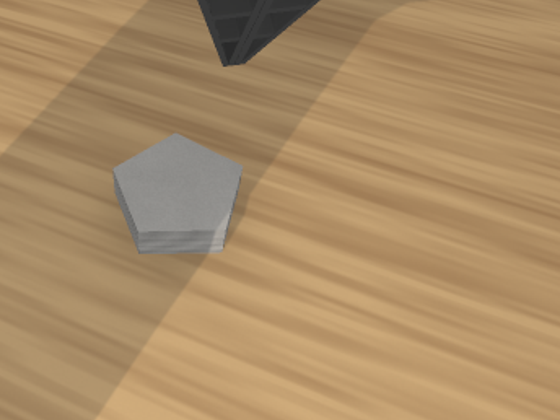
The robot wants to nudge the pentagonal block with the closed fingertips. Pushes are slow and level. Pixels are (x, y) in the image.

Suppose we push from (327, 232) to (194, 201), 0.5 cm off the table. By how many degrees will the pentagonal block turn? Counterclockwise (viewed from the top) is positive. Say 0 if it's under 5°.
0
